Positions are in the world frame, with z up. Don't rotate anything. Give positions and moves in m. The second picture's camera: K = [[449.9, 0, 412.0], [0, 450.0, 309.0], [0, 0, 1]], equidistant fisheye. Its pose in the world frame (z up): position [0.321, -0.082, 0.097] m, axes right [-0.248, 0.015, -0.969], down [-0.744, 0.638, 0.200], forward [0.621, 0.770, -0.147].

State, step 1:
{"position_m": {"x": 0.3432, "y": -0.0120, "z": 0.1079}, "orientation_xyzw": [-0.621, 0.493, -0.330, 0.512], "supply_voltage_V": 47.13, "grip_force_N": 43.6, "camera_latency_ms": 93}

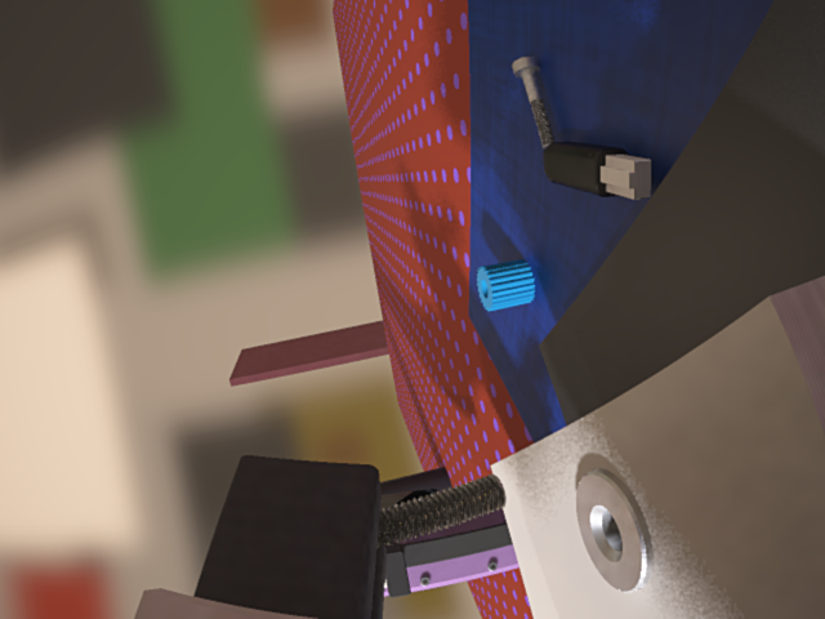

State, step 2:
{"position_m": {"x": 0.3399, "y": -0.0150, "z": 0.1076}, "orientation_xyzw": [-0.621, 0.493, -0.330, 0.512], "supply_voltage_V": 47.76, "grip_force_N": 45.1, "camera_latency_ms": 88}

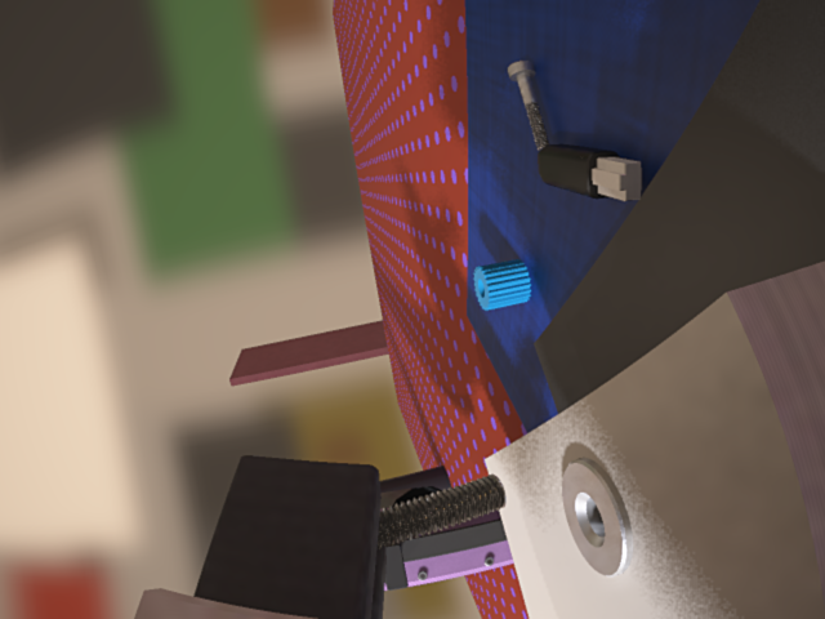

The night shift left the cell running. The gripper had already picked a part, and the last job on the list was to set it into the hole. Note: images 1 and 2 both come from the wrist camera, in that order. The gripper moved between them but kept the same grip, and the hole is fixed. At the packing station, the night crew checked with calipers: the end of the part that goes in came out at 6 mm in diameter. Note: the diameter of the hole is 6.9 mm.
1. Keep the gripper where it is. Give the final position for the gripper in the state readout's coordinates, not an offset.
{"x": 0.3399, "y": -0.0150, "z": 0.1076}
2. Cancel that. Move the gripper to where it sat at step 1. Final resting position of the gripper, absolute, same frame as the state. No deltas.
{"x": 0.3432, "y": -0.0120, "z": 0.1079}
